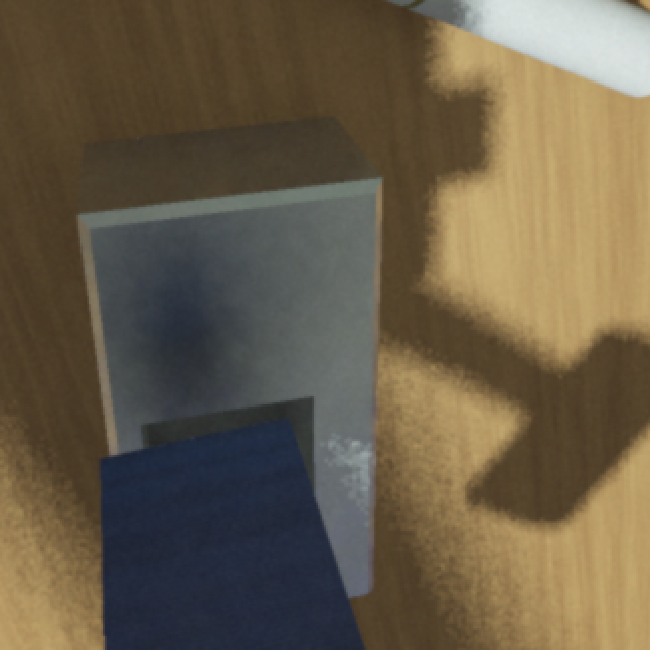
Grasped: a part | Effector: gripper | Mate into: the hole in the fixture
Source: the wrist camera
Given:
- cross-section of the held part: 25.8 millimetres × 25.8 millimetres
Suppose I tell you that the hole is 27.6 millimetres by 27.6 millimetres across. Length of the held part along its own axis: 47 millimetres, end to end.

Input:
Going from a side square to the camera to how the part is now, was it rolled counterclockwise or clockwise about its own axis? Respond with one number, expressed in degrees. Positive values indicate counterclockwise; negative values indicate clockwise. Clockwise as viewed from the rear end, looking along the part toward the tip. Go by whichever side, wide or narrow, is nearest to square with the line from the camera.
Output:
-2

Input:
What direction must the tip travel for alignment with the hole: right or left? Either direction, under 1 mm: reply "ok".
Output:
right

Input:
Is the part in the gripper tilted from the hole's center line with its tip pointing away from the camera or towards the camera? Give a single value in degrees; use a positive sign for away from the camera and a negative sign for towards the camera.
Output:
-1

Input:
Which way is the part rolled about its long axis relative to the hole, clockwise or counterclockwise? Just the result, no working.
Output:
counterclockwise

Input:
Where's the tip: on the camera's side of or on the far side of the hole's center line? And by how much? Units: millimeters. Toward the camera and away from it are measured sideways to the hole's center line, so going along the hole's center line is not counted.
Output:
camera's side, 10.7 mm

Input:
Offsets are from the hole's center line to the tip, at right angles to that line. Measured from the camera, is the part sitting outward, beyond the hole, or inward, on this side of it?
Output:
Inward

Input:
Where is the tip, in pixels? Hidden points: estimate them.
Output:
(203, 498)

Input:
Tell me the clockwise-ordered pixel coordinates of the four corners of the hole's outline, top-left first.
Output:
(140, 424), (313, 396), (315, 522), (155, 552)

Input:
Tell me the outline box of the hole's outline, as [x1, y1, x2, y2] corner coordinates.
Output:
[140, 396, 315, 552]

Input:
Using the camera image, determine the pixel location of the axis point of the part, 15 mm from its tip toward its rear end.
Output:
(222, 607)

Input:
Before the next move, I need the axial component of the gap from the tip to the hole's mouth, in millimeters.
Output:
11.7 mm

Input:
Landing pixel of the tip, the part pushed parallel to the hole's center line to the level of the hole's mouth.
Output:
(194, 433)
